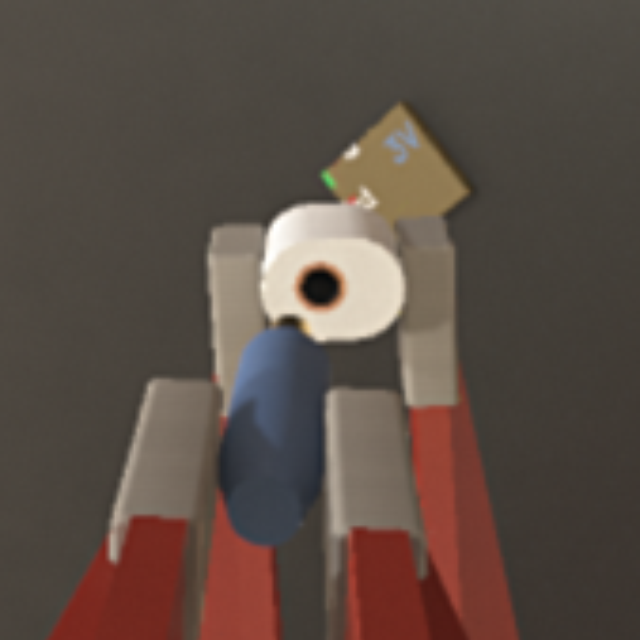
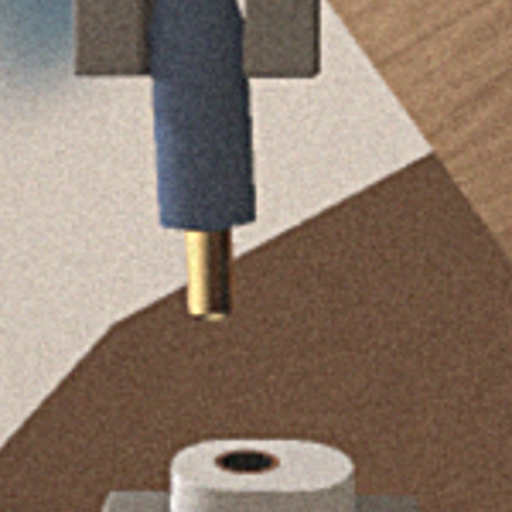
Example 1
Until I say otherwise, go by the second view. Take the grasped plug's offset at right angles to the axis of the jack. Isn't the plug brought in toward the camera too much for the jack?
No
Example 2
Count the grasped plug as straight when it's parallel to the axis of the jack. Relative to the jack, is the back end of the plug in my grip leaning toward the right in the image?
No
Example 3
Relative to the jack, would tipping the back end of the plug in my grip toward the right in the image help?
Yes
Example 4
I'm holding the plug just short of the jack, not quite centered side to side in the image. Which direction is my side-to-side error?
Leftward.
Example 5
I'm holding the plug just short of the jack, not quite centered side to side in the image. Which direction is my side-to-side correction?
Rightward.
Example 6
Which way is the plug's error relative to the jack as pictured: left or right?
Left
